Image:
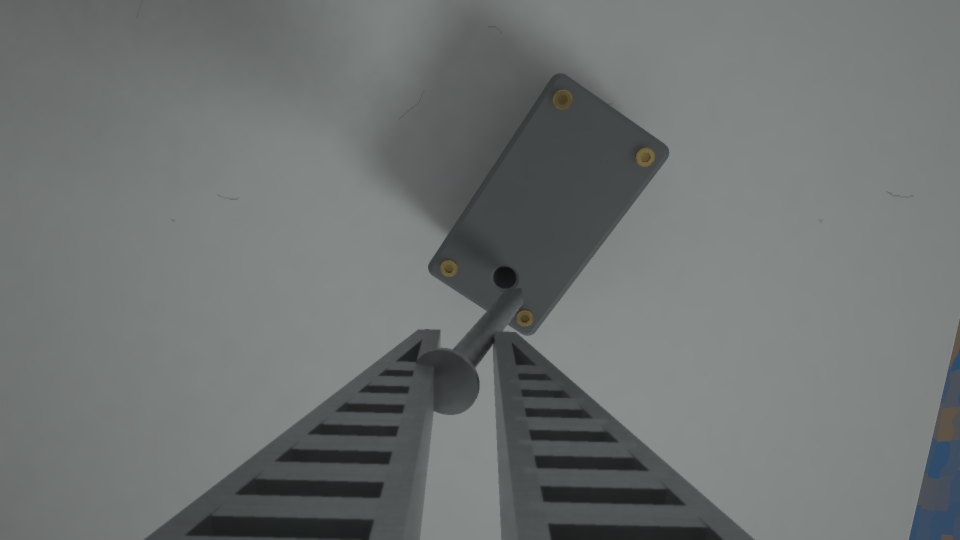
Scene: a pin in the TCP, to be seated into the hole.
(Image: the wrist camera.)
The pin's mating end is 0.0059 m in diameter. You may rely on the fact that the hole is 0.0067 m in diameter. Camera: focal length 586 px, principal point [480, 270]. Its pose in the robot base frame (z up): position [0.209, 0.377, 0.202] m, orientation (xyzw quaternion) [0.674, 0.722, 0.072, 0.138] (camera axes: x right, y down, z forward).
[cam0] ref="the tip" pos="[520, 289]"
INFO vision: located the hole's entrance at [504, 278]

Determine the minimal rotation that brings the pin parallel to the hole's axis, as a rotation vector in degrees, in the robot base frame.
[-12, 1, 0]
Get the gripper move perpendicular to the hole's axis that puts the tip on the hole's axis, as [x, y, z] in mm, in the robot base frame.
[-1.0, -4.7, 0.0]
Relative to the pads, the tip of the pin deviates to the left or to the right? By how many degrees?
Right, 18°
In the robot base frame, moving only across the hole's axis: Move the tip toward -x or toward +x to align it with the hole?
-x
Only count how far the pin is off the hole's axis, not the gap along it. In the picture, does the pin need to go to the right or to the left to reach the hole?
It needs to go to the left.
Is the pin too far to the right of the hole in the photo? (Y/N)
Y
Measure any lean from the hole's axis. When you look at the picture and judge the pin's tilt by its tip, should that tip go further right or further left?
The tip should go further left.
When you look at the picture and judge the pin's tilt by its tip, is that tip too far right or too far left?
The tip is too far right.
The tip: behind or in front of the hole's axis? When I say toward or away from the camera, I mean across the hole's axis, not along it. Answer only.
Behind
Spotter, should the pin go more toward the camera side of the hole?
Yes
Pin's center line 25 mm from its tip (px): [495, 320]
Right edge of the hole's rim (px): [516, 280]
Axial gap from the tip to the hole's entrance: 5.7 mm
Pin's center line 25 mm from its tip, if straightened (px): [516, 323]
